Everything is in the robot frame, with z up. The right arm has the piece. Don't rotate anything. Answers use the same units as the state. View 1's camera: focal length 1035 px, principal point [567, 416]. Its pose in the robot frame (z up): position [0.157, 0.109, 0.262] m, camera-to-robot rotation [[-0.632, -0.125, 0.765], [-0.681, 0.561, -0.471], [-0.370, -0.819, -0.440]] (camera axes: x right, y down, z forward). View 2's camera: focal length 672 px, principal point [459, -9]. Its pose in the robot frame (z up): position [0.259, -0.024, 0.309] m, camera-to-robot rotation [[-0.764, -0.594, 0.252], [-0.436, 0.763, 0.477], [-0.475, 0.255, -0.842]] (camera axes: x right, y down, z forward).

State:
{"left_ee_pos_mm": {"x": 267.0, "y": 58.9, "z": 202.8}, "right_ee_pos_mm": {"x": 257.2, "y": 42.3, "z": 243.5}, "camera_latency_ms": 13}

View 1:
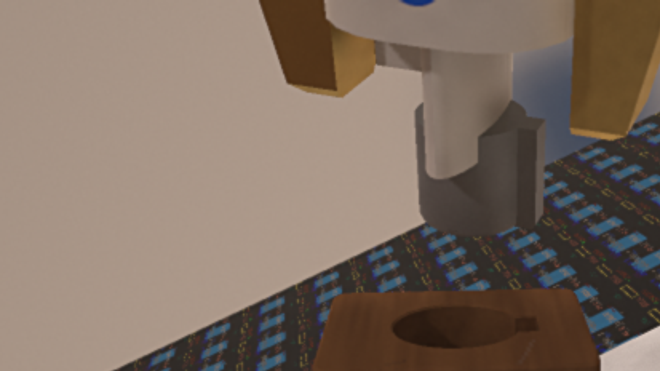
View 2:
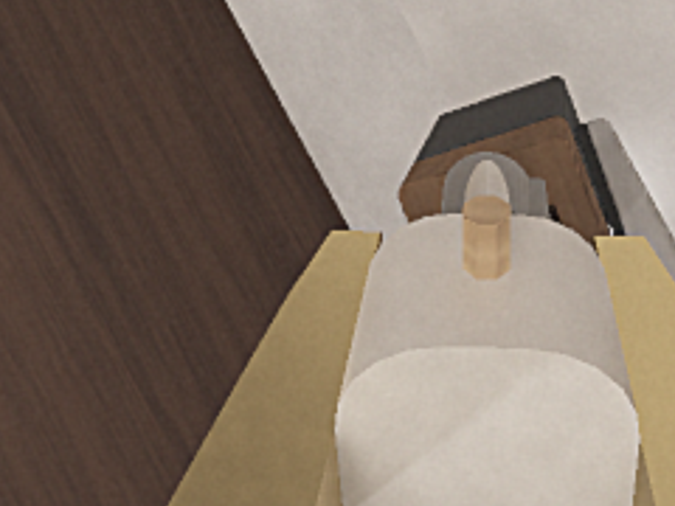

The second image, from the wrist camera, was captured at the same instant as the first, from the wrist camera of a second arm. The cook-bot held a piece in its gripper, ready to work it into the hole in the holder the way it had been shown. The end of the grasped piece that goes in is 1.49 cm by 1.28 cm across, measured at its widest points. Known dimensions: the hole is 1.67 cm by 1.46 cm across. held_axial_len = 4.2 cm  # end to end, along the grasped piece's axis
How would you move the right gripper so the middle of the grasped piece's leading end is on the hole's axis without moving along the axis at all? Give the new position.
{"x": 248.6, "y": 51.2, "z": 244.6}
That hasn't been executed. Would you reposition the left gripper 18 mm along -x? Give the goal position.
{"x": 249.0, "y": 58.9, "z": 202.8}
